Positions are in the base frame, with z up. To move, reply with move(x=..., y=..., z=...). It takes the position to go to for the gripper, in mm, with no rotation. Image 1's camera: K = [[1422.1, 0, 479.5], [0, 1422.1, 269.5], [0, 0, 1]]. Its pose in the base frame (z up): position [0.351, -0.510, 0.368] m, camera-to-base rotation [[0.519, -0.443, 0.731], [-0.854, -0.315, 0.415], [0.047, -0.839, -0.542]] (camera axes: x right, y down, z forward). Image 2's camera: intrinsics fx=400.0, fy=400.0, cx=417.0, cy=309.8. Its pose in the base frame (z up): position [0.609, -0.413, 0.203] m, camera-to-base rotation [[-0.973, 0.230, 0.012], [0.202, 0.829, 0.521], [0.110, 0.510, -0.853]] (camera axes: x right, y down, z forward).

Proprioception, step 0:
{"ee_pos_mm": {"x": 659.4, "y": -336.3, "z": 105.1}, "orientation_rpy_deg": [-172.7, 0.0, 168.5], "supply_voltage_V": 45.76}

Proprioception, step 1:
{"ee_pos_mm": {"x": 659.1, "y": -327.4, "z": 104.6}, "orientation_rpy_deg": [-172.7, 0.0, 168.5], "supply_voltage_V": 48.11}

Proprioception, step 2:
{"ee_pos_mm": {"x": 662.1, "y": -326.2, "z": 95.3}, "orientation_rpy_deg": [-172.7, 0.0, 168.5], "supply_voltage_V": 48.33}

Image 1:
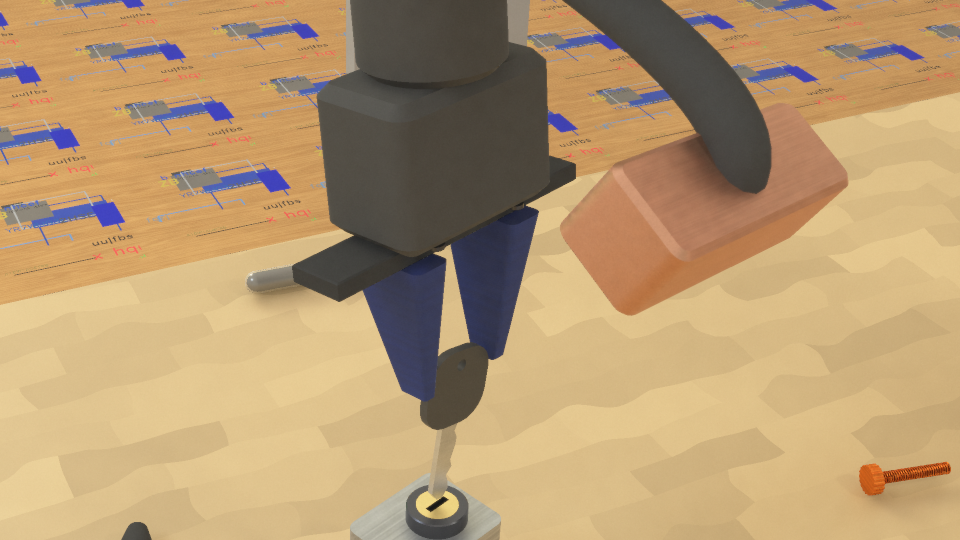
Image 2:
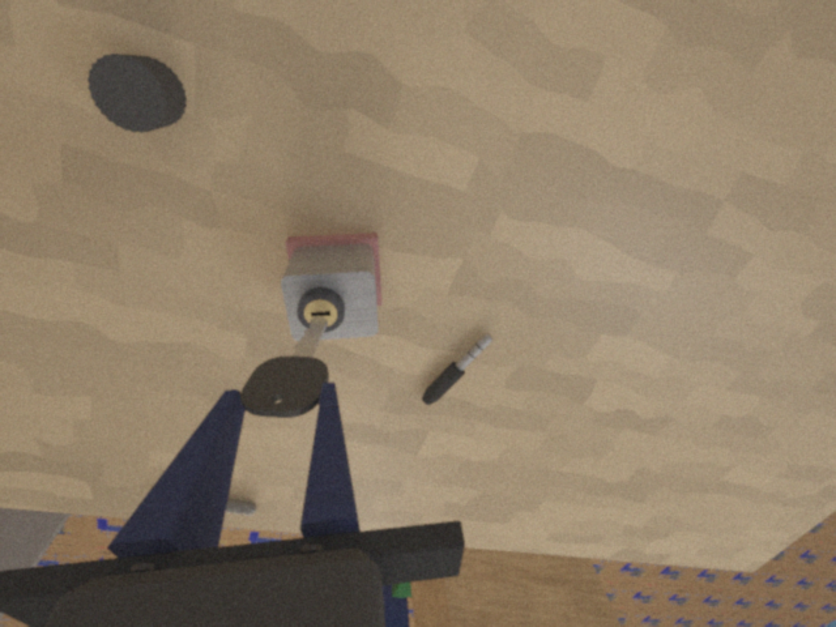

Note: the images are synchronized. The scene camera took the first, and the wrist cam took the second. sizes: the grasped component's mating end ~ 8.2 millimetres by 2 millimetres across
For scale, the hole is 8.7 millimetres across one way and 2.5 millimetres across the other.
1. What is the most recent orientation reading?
[-172.7, 0.0, 168.5]
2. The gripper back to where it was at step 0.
move(x=659.4, y=-336.3, z=105.1)
